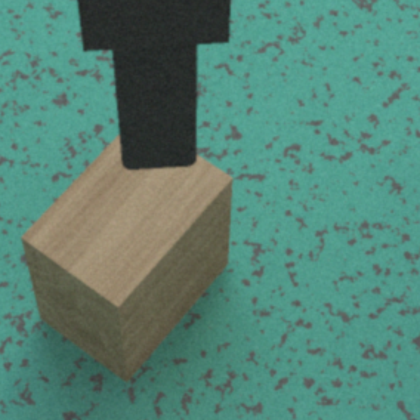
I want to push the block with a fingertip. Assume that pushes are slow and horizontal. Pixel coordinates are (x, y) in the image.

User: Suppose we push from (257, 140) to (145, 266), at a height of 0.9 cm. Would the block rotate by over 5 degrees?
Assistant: No
